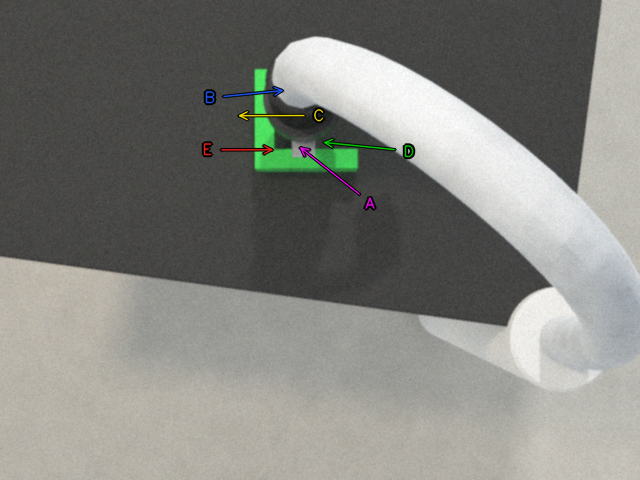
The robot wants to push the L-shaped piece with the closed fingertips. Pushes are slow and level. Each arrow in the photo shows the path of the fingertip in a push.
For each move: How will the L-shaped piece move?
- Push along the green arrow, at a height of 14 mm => It slides along with almost no turn.
